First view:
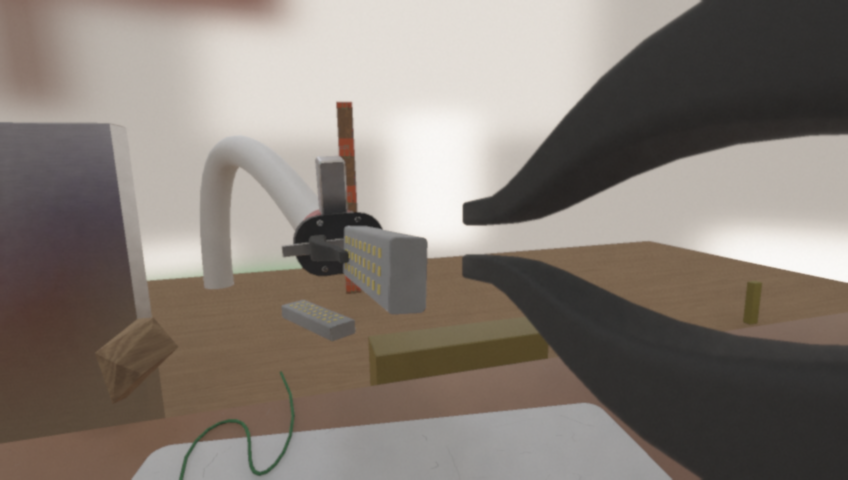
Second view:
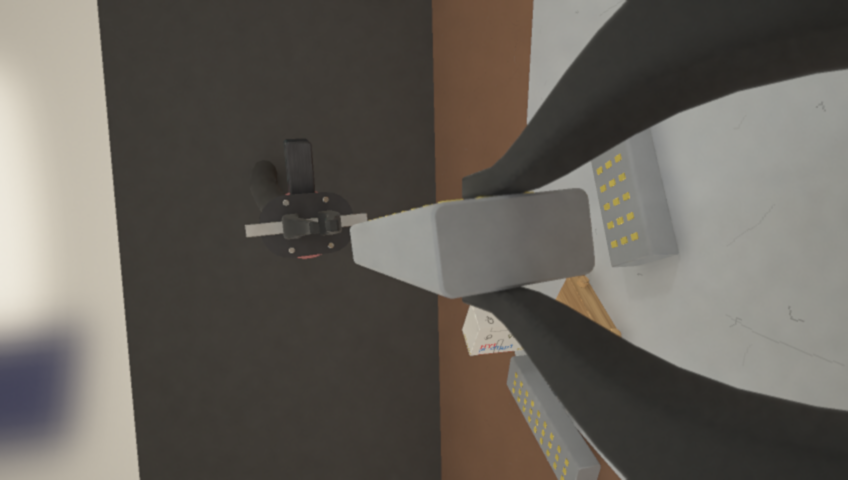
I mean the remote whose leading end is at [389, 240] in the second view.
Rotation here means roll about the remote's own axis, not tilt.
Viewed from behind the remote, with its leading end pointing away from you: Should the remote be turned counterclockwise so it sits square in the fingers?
No
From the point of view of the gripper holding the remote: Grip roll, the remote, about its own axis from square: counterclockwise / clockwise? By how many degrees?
7° counterclockwise
